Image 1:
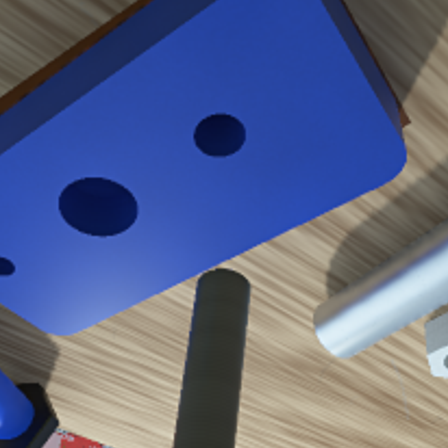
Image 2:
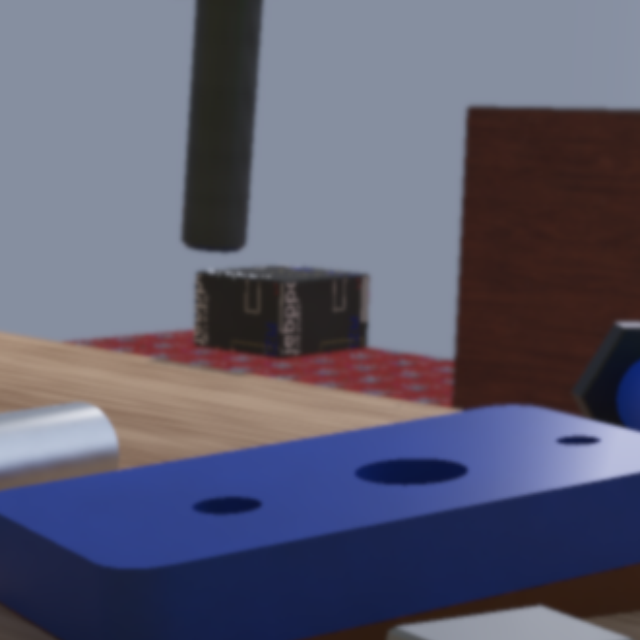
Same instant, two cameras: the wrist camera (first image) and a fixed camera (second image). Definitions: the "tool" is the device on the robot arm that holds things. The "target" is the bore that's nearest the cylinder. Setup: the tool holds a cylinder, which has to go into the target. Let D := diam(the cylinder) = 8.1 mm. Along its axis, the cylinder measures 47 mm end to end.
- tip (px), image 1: [224, 283]
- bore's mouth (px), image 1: [219, 136]
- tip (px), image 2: [213, 248]
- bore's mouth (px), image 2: [227, 505]
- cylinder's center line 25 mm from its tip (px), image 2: [226, 40]
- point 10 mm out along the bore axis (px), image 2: [223, 428]
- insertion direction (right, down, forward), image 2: [0.05, 0.97, 0.24]
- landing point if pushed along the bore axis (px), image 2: [226, 505]
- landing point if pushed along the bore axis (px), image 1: [220, 135]
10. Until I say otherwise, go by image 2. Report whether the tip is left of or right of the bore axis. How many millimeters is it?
left, 0.1 mm
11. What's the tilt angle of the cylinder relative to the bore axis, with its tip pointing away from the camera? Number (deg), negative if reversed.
0.8
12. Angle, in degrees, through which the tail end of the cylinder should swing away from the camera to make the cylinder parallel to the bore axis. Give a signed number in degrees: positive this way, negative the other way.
0.8
